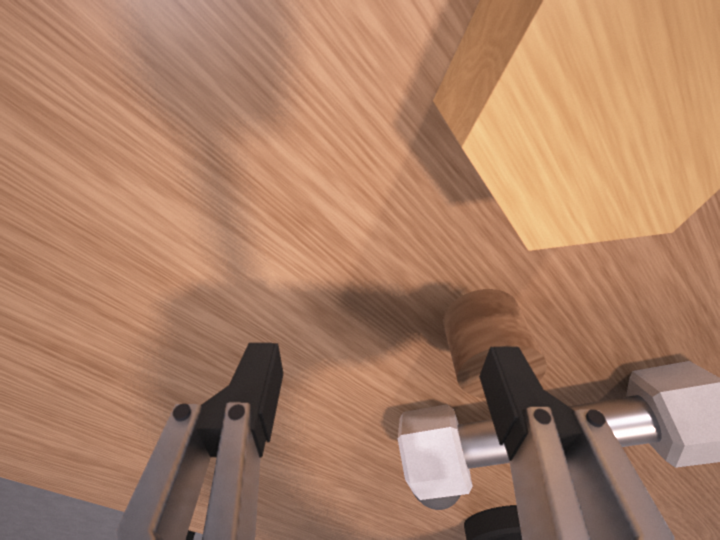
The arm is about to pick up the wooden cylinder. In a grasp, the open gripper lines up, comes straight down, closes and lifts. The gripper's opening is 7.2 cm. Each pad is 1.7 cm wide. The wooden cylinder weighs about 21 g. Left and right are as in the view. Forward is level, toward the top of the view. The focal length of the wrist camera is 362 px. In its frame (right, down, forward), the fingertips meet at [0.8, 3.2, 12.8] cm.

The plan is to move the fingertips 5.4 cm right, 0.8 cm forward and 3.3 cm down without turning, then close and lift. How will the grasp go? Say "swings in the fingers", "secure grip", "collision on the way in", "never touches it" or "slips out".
never touches it
